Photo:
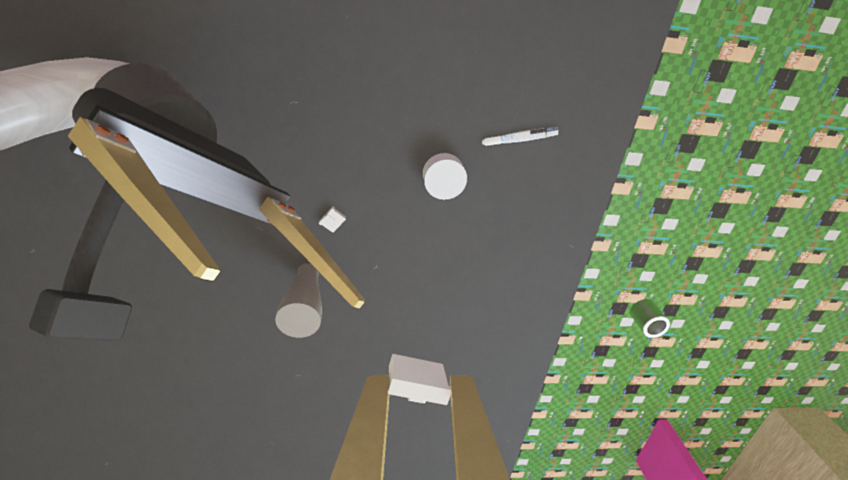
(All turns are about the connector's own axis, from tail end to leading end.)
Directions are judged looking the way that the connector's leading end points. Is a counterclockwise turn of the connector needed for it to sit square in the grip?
Yes
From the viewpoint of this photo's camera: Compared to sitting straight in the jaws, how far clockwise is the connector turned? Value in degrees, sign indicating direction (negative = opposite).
17
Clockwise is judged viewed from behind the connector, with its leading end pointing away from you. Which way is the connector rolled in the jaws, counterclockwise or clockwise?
Clockwise
